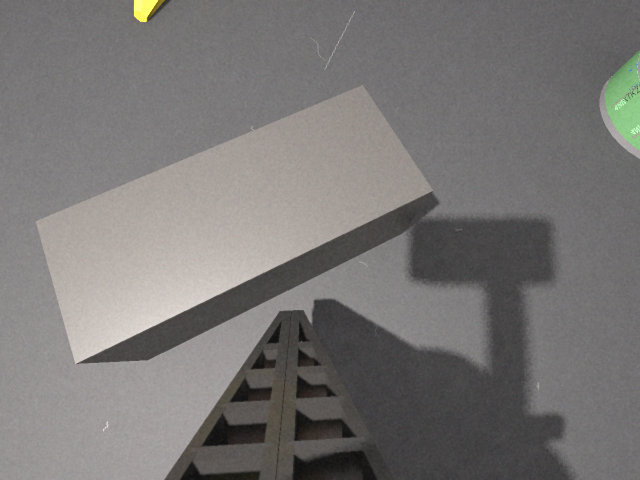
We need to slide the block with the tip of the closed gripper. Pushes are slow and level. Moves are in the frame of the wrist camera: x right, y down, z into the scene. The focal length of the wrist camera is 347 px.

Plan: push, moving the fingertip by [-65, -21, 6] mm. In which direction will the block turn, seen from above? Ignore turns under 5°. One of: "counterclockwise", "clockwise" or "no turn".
clockwise
